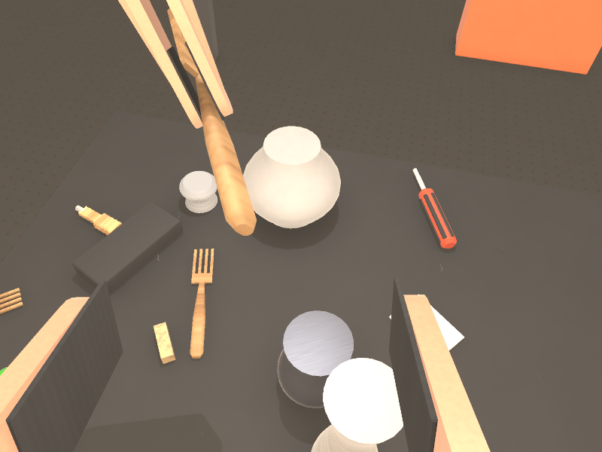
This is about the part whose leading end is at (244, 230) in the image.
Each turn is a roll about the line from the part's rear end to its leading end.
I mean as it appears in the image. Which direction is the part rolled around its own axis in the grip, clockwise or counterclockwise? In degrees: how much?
counterclockwise, 18 degrees

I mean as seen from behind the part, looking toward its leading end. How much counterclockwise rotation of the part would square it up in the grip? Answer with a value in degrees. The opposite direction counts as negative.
18

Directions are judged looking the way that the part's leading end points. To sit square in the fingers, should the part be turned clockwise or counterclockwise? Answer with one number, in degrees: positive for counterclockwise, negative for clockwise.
18
